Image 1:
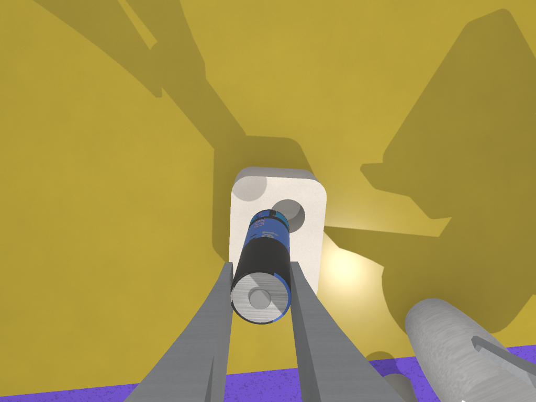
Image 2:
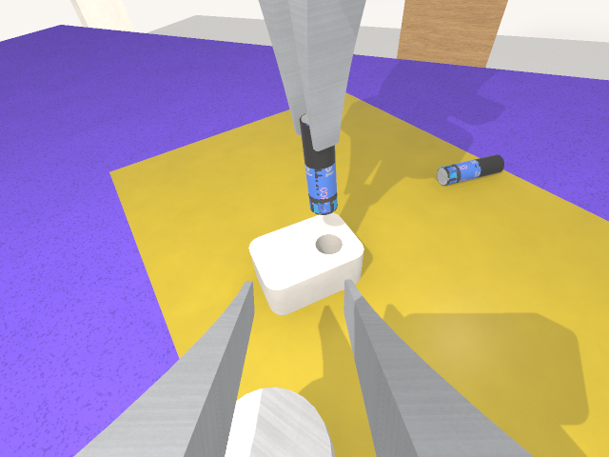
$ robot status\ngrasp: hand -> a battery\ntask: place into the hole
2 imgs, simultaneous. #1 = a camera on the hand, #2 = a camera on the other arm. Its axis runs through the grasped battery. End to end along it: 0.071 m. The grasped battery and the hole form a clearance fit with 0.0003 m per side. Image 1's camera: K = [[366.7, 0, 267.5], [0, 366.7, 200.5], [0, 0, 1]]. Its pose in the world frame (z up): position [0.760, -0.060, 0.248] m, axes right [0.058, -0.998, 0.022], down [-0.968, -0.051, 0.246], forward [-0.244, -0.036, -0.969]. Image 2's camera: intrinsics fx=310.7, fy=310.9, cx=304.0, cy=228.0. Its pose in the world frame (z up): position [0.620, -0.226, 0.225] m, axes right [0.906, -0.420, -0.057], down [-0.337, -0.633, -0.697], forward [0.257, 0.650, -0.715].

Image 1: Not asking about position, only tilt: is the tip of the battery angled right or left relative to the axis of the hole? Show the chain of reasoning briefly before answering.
Tip at (269,228)
50 mm back along its center line: (263,271)
If it were straight, that would be at (272,269)
The difference has a component of 9.1 px left
At about 2.56 px/mm, that's 9.1 / 2.56 = 3.6 mm
Its rear end leans asin(3.6 / 50) = 4° that way, so its tip points right
Answer: Right
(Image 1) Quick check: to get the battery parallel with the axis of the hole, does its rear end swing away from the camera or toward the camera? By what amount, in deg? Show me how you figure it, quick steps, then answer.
If it were straight, the battery would be seen about 19° from end-on
It's seen about 20° from end-on
Its rear end leans 20 - 19 = 1° away from the camera, so its tip points toward the camera
Answer: Toward, 1°
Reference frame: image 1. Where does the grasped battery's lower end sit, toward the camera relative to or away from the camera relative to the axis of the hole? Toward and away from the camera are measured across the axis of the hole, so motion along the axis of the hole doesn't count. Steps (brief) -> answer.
Image 1: tip at (269,228), hole at (287,216)
Image 2: tip at (323,206), hole at (328,244)
Let g be the gap along the axis, d the offset away from image 1's camera, and s the offset to the right in image 1
s ≈ -11.1 mm
In image 1 it looks 3.7 mm out along the axis: 0.3 g + 0.95 d + 0.08 s = 3.7
In image 2 it looks 28.5 mm out along the axis: 0.66 g - 0.49 d - 0.57 s = 28.5
Solving: g = 30.1 mm, d = -4.7 mm
Answer: Toward
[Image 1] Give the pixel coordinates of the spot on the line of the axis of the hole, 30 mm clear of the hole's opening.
(291,232)
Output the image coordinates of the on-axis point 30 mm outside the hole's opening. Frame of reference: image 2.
(328,217)
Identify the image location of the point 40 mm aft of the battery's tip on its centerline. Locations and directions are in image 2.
(319,160)
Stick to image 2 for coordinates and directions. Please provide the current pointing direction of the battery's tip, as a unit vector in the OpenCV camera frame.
[0.11, 0.73, 0.68]
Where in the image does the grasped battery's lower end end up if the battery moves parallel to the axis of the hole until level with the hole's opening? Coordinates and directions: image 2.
(324,233)
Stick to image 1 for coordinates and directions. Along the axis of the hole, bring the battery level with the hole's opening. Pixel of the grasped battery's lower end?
(267,212)
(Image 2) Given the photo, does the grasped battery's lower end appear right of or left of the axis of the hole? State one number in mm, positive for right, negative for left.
-3.7
